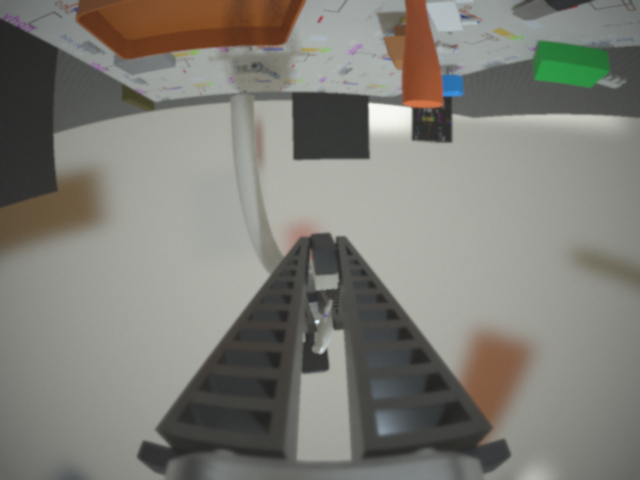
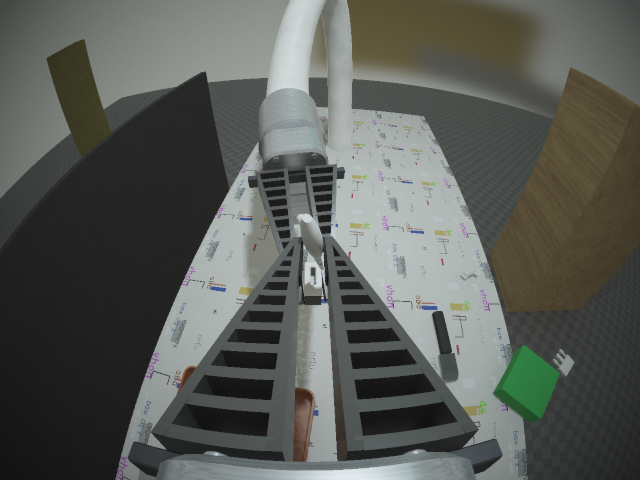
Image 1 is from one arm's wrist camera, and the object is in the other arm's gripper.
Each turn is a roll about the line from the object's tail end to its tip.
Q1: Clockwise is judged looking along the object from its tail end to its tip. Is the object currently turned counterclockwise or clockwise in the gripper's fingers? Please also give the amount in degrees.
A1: 24° counterclockwise
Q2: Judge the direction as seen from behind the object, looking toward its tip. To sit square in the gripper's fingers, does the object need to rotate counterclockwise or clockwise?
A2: Clockwise
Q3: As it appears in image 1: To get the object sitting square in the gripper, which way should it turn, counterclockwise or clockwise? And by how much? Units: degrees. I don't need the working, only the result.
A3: 24° counterclockwise
